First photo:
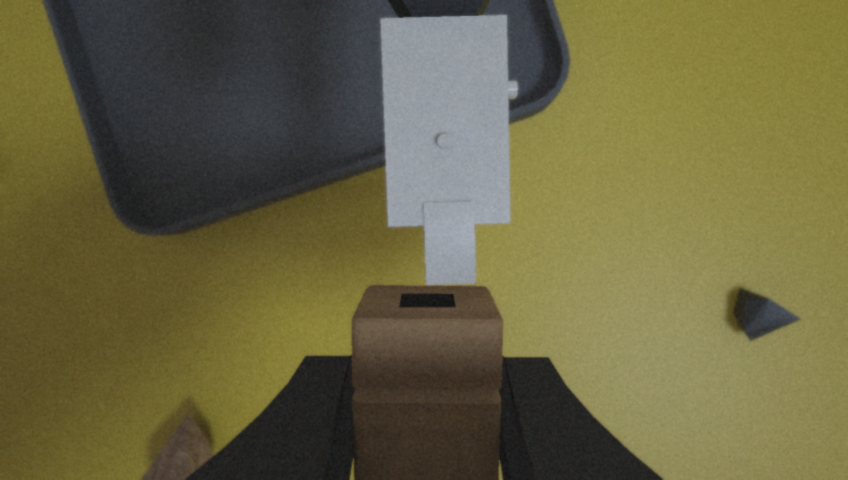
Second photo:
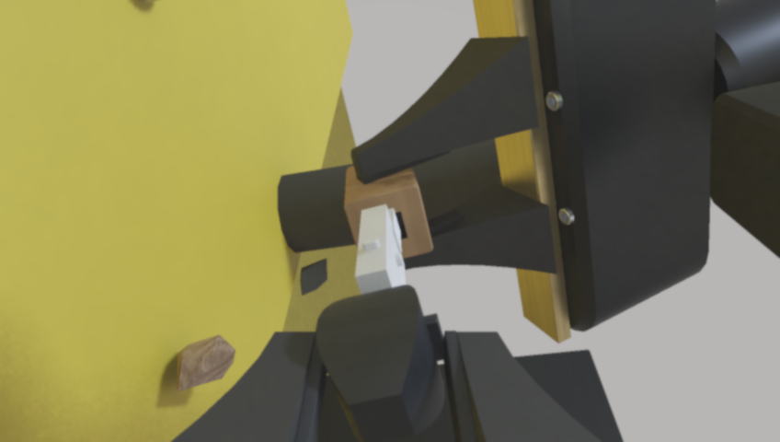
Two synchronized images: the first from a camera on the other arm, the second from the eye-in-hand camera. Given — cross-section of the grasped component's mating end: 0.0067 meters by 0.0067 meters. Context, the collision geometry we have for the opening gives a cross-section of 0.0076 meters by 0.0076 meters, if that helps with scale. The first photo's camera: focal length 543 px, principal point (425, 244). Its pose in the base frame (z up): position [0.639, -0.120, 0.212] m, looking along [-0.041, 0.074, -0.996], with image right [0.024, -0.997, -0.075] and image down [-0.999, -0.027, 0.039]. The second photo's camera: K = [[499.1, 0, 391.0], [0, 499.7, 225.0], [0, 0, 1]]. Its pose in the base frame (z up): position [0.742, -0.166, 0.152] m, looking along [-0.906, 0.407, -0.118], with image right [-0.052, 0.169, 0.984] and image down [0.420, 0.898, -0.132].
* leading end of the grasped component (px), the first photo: (449, 280)
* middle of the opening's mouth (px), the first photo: (427, 300)
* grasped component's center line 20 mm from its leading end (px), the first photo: (445, 136)
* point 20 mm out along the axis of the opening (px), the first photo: (428, 155)
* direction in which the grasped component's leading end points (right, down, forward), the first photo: [0.03, 1.00, 0.09]
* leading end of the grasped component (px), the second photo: (383, 222)
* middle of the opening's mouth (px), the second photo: (389, 228)
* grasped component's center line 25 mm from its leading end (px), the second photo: (383, 279)
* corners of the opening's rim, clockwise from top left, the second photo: (371, 218), (400, 211), (407, 237), (379, 245)
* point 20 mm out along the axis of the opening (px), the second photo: (395, 267)
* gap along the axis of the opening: 3 mm
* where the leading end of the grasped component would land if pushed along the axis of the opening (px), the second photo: (383, 218)
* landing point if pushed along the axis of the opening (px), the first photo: (449, 298)
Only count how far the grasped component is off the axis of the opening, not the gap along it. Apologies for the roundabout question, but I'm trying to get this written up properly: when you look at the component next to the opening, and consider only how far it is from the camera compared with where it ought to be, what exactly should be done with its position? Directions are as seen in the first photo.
Move it closer to the camera
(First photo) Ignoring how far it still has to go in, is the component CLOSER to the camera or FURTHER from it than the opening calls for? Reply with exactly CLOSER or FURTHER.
FURTHER
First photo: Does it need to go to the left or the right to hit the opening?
left
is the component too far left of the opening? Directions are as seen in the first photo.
no
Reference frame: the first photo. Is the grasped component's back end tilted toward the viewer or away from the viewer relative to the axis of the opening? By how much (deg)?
3 degrees away
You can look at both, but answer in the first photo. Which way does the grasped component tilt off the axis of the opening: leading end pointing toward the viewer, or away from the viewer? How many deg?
3 degrees toward
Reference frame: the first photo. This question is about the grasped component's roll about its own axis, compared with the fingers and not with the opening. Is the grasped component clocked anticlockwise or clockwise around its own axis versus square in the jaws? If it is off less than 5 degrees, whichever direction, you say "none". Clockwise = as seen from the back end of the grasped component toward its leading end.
anticlockwise
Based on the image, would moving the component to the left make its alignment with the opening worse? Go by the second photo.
Yes
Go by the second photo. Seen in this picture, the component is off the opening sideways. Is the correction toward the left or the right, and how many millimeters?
Toward the right, 1 mm
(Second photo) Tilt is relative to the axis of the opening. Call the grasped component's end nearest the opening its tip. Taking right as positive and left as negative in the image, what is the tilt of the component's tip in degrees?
3°
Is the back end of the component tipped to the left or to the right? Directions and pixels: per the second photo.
left
